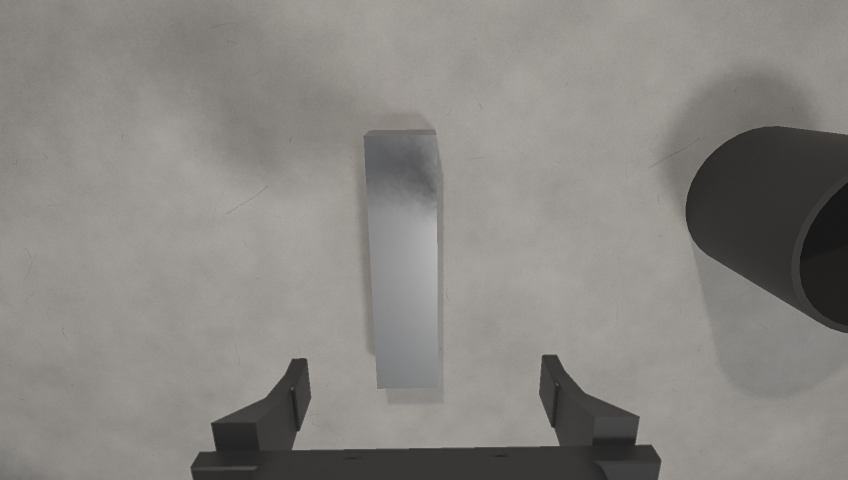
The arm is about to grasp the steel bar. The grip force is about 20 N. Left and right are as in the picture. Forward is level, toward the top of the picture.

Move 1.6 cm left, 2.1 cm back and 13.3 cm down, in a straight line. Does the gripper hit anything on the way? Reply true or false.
false

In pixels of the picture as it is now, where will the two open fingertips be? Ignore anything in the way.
(334, 280) and (460, 278)

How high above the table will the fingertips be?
0.6 cm

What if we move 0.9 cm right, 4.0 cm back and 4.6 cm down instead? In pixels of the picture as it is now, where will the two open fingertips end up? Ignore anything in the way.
(357, 392) and (528, 390)

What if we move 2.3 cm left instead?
(241, 378) and (472, 375)

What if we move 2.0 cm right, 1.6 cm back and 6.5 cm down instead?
(383, 325) and (546, 323)

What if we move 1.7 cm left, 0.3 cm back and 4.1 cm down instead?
(291, 327) and (476, 324)

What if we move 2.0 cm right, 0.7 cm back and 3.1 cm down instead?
(376, 348) and (569, 345)

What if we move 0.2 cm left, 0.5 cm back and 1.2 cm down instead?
(312, 371) and (526, 368)

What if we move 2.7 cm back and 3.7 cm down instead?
(333, 380) and (514, 377)
